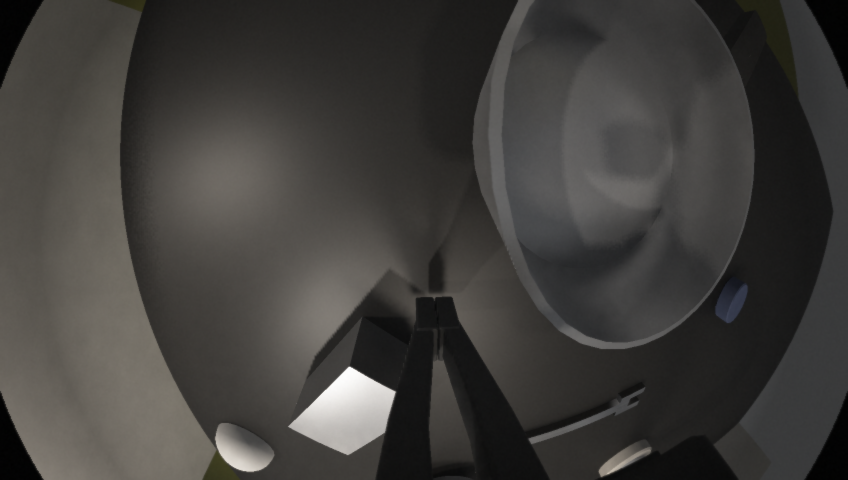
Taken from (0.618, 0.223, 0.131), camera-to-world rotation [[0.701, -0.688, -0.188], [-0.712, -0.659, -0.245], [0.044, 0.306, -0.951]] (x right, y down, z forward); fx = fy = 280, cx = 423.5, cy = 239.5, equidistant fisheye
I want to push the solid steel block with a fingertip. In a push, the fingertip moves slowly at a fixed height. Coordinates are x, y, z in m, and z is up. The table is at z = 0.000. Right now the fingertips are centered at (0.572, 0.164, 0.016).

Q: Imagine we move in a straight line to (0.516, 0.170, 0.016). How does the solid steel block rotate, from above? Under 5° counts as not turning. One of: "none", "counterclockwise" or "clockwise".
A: counterclockwise

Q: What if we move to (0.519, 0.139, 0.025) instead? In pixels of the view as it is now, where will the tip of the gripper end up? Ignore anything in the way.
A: (399, 401)
